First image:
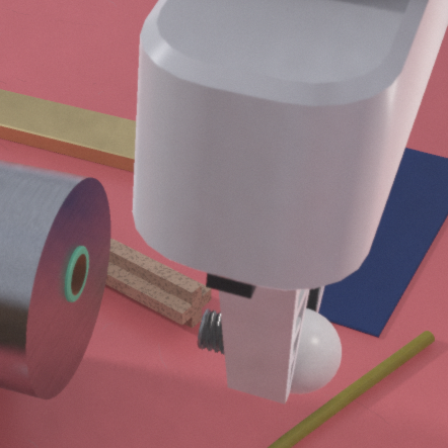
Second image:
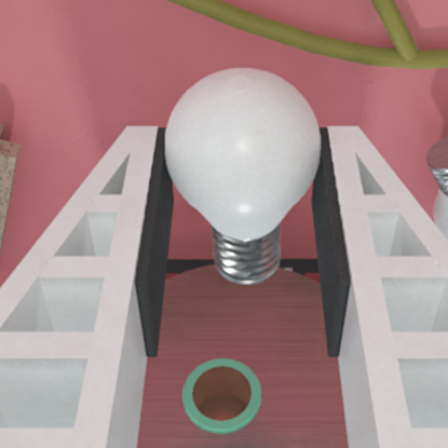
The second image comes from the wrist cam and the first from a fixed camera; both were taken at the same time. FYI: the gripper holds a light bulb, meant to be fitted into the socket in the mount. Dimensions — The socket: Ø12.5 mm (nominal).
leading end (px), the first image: [202, 328]
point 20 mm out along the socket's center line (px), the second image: [219, 341]

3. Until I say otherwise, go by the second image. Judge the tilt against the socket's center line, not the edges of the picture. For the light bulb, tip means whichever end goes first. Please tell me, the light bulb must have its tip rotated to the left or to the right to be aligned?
To the left.
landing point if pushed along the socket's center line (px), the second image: [246, 372]
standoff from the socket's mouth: 38.6 mm

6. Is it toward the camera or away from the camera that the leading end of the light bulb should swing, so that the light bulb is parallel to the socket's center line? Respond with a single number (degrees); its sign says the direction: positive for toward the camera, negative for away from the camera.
-2

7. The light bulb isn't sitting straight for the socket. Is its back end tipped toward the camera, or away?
Away

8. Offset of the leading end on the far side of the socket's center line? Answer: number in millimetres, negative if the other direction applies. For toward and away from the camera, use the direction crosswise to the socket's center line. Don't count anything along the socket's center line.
4.7
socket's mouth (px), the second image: [221, 392]
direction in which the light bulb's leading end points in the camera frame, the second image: [0.03, 0.74, 0.68]
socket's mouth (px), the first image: [79, 274]
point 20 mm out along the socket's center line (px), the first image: [144, 289]
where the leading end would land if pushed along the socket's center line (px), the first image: [73, 298]
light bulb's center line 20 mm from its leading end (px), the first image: [274, 345]
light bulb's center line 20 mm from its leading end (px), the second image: [243, 176]

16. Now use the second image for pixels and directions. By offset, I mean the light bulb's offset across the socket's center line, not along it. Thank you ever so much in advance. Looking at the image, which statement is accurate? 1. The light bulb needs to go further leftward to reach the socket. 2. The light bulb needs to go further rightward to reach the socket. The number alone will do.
1
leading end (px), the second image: [247, 259]
